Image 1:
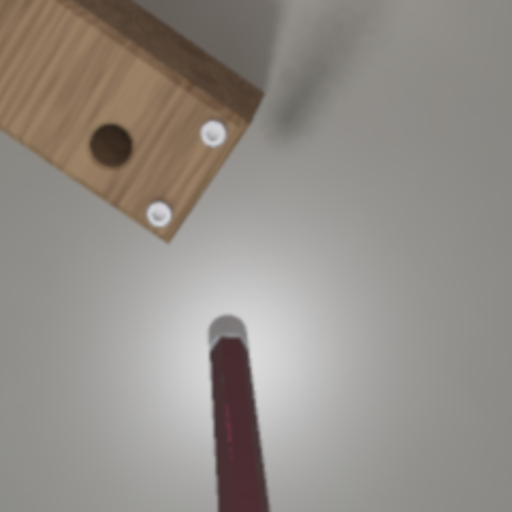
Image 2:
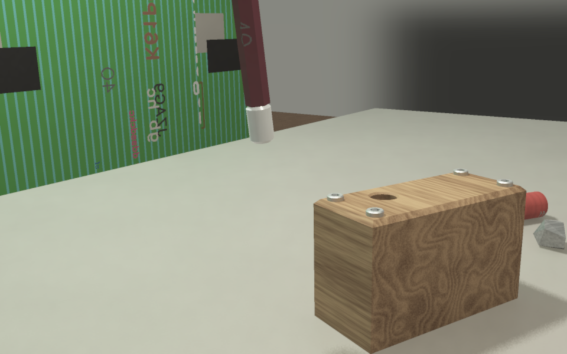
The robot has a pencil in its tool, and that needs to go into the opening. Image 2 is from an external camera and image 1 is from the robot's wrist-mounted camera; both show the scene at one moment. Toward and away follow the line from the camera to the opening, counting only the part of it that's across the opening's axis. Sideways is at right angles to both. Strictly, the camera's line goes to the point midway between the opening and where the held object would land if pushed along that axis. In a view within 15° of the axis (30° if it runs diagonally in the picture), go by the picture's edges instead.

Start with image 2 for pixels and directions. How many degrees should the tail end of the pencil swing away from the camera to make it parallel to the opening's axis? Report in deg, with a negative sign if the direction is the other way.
+6
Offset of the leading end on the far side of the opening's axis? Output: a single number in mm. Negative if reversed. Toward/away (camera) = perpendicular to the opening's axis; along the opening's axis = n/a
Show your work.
Image 2: leading end at [262, 141], opening at [383, 195]
Image 1: leading end at [227, 331], opening at [110, 146]
Let g be the gap along the axis, d the offset away from image 2's camera, and s the offset to the right in image 2
s ≈ -41.1 mm
In image 2 it looks 16.9 mm out along the axis: 0.96 g + 0.27 d + 0.03 s = 16.9
In image 1 it looks 10.0 mm out along the axis: 0.26 g + 0.88 d - 0.4 s = 10.0
Solving: g = 22.8 mm, d = -14.1 mm
Answer: -14.1
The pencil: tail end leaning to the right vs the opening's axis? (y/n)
No
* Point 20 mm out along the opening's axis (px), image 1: [92, 164]
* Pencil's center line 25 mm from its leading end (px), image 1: [231, 377]
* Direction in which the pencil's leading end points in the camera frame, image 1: [0.01, -0.40, 0.92]
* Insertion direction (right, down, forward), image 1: [0.14, -0.37, 0.92]
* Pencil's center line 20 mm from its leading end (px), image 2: [255, 80]
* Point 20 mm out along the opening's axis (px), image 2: [384, 140]
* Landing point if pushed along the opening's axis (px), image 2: [264, 207]
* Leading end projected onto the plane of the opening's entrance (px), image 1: [237, 298]
